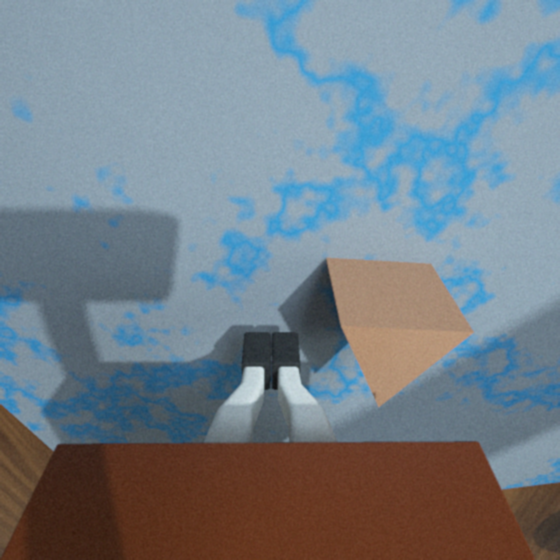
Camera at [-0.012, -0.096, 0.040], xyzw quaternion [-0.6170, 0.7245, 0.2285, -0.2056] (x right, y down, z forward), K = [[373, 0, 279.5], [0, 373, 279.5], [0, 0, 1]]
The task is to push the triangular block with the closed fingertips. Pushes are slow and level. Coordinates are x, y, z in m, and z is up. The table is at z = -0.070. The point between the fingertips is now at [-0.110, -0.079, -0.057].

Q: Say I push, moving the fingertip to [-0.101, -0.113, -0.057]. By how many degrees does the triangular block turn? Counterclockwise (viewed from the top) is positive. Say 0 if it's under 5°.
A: 0
